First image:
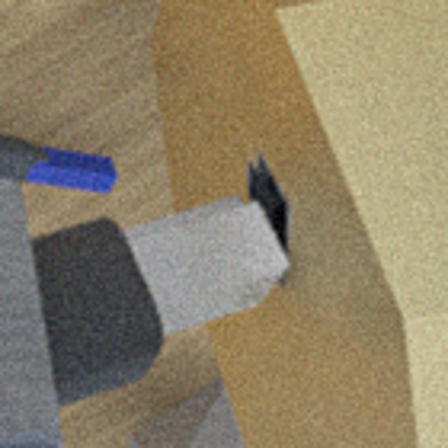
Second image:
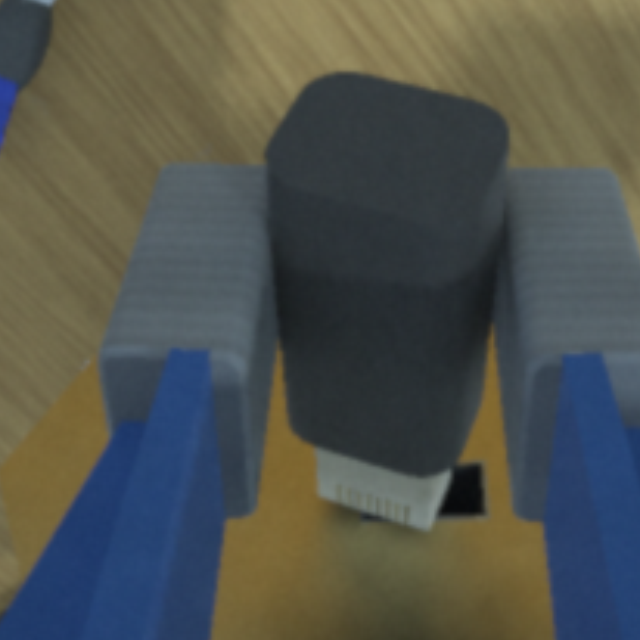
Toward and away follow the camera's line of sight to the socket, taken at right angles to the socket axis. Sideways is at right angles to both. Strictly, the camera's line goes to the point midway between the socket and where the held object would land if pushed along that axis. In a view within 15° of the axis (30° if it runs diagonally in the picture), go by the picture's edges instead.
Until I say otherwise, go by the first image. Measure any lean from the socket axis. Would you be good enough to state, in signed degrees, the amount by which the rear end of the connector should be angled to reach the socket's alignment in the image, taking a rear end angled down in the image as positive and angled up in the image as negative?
-6°

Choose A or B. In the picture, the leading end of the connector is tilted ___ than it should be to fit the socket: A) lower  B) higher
B

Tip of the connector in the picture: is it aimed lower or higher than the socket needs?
higher

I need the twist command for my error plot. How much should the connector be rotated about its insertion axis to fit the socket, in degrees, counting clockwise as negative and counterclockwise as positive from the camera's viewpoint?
20°

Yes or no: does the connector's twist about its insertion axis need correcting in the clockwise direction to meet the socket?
No

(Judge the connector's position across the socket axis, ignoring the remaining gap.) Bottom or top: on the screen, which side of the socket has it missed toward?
bottom

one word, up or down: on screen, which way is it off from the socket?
down

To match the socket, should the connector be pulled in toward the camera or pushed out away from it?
Pulled in

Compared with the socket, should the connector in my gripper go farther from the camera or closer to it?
It should go closer to the camera.

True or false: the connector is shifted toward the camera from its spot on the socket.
False

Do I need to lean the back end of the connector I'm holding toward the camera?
No.

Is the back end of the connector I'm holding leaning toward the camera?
Yes.

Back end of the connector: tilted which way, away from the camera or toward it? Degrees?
Toward the camera, 7°
